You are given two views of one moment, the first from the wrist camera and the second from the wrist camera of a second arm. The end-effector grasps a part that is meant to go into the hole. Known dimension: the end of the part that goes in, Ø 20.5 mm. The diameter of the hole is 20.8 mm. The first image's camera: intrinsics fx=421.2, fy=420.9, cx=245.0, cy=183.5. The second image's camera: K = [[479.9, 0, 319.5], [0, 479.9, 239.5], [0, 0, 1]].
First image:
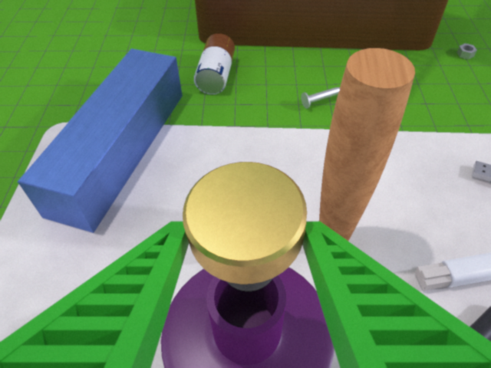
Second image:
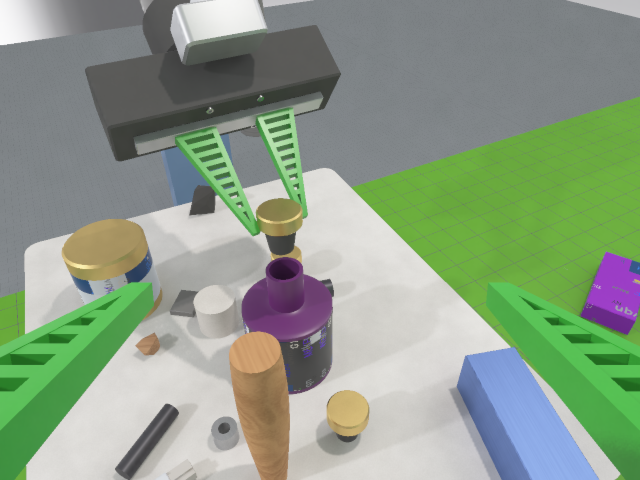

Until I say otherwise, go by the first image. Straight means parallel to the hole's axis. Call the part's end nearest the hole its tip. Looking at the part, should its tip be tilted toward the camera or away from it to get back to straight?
toward
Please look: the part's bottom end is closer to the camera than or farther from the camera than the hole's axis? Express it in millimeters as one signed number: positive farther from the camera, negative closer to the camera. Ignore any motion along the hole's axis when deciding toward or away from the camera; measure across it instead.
0.7
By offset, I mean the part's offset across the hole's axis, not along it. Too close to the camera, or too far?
Too far.
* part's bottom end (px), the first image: (248, 264)
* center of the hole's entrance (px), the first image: (246, 296)
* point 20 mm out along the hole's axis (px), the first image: (245, 266)
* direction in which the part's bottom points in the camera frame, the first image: [0.04, 0.59, 0.80]
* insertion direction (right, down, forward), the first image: [0.01, 0.63, 0.78]
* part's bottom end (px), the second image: (281, 247)
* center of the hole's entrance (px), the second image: (284, 269)
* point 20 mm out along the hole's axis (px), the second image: (282, 246)
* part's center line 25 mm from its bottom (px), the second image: (279, 215)
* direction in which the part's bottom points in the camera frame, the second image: [0.01, 0.81, 0.59]
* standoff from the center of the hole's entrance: 20.0 mm
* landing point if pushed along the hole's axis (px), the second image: (283, 270)
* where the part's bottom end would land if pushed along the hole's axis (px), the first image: (249, 293)
